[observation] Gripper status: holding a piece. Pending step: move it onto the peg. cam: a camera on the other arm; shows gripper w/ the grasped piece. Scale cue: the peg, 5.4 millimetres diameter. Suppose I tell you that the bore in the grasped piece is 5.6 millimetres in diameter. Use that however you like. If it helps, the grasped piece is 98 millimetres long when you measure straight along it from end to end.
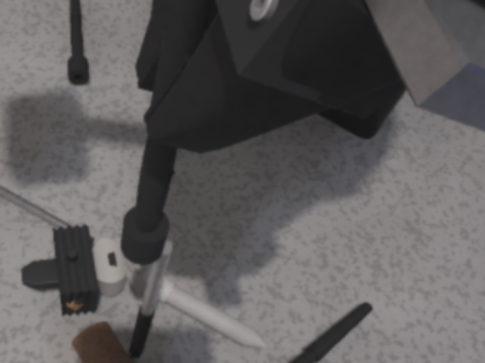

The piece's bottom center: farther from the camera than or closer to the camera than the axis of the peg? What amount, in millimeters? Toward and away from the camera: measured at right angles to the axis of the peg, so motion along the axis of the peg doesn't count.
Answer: 1.8 mm closer

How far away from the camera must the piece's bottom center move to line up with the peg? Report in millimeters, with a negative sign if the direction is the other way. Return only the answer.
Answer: 1.8

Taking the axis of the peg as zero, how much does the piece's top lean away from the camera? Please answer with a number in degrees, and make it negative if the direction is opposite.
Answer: 0
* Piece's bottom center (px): (141, 246)
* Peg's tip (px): (163, 247)
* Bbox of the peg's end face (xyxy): [155, 239, 172, 254]
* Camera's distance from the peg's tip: 17.3 cm

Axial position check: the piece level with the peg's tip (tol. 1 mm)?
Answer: Yes
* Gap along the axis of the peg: 0.2 mm
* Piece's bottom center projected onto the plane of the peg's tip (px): (141, 246)
